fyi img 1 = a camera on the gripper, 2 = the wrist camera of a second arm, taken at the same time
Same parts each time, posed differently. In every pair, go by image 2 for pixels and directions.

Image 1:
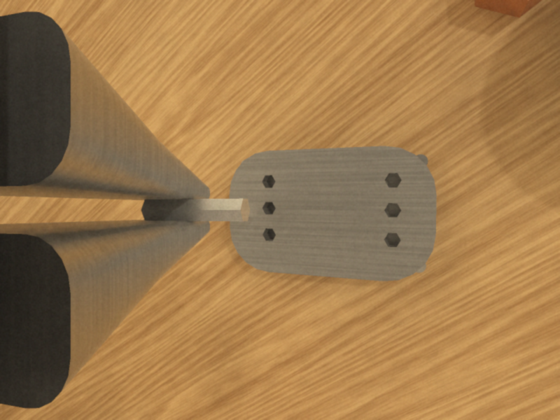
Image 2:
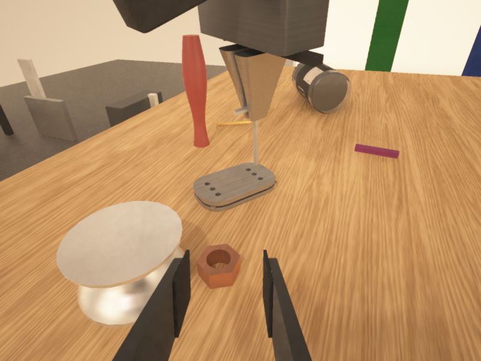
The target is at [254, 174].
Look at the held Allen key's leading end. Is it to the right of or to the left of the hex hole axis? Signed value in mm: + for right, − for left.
2
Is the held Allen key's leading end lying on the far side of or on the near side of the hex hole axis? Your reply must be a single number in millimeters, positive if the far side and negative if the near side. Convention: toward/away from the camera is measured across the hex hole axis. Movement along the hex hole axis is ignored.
1
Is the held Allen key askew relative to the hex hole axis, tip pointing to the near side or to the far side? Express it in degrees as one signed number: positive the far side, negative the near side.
6
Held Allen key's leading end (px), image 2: [256, 163]

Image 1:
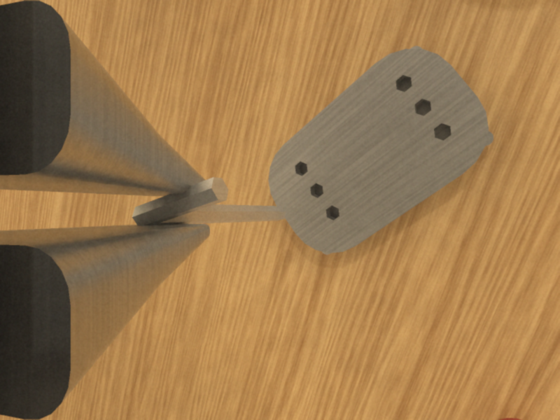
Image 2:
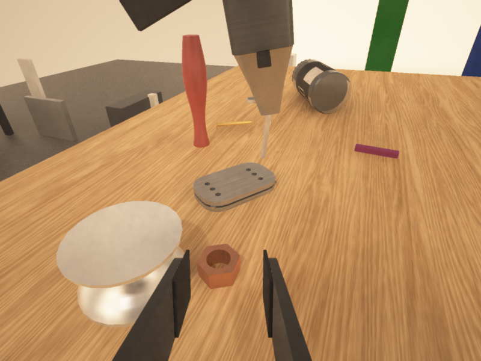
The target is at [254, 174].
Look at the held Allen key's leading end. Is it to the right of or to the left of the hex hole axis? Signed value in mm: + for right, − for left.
9
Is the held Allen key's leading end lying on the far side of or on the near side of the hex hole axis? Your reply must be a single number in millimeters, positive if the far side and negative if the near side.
7
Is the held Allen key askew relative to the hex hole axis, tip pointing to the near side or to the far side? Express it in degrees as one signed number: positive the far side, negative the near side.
6
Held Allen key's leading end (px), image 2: [263, 157]

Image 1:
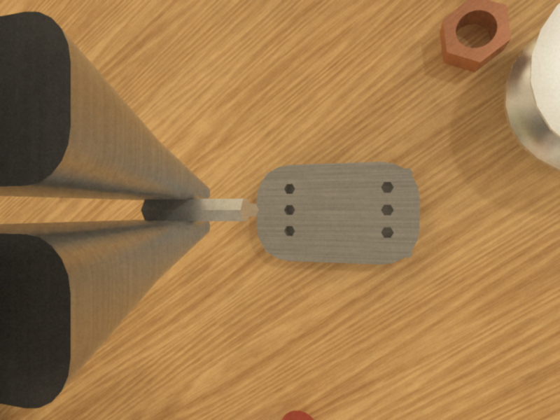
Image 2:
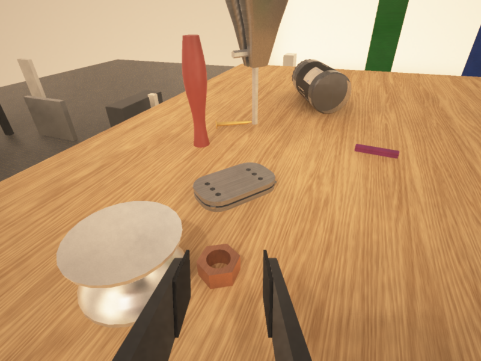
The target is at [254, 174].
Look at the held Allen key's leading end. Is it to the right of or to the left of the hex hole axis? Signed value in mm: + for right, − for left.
0
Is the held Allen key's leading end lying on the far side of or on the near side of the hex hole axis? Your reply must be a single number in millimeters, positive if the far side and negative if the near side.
0
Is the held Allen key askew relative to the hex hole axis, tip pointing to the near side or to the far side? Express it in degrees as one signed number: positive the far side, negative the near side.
0
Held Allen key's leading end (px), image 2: [254, 123]

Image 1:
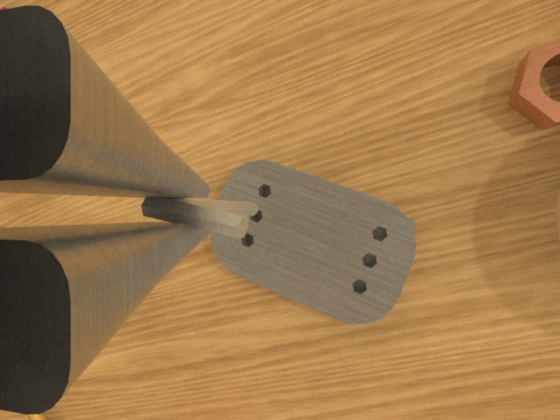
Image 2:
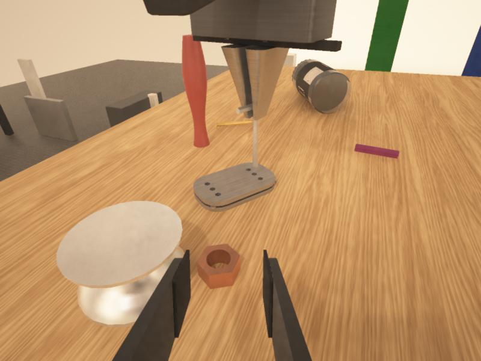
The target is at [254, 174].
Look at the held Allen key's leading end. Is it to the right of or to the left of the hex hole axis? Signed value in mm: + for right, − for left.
1
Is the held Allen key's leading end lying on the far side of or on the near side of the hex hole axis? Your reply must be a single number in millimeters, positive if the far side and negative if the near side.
-4
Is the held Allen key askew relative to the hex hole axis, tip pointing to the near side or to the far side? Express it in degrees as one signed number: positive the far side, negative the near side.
0
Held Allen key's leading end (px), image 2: [255, 166]

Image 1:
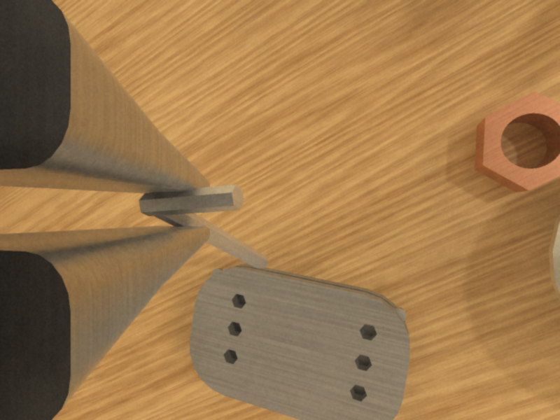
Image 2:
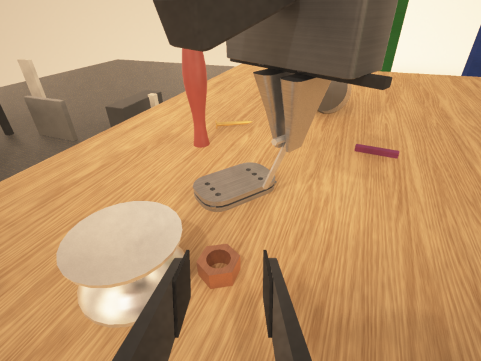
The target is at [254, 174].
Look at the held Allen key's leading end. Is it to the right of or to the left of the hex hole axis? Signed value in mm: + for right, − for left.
11
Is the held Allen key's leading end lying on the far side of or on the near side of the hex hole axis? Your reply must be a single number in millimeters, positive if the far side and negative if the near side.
-26
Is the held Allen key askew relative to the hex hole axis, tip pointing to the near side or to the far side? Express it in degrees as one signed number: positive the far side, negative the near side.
10
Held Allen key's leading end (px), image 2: [264, 187]

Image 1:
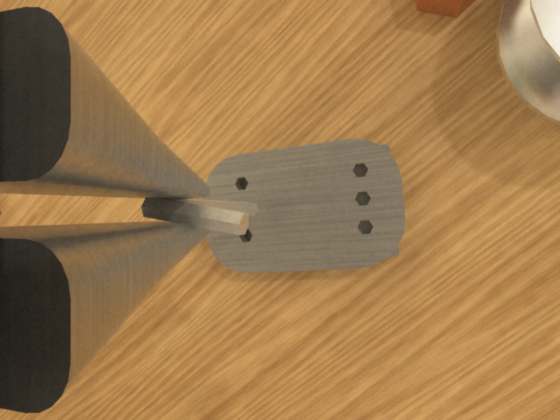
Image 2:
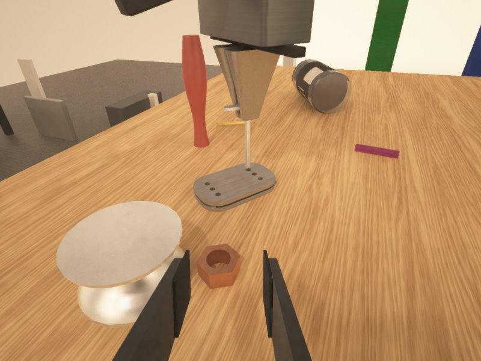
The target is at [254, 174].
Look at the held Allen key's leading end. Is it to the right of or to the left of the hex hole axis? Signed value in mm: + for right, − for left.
-7
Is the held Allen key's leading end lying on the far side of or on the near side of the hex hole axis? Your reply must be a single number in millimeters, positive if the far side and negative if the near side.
-4
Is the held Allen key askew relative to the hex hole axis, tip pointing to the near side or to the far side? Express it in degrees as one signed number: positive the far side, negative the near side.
0
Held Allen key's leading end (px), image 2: [247, 166]
